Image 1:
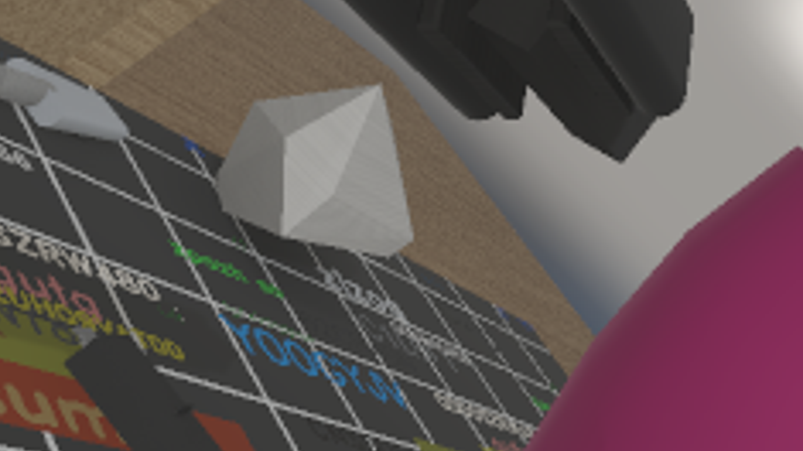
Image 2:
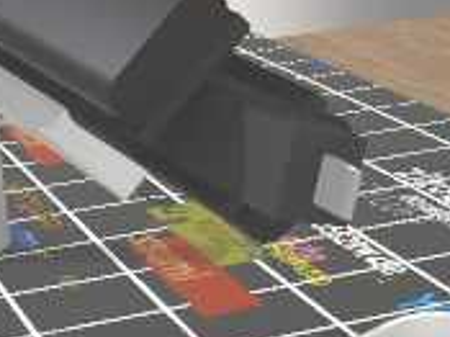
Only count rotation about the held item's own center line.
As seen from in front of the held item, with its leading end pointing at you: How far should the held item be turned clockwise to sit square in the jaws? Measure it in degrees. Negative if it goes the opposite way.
31
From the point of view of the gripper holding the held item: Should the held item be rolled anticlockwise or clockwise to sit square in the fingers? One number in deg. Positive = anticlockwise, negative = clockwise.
31
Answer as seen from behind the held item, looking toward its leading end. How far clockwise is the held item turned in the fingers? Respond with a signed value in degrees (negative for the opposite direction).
31
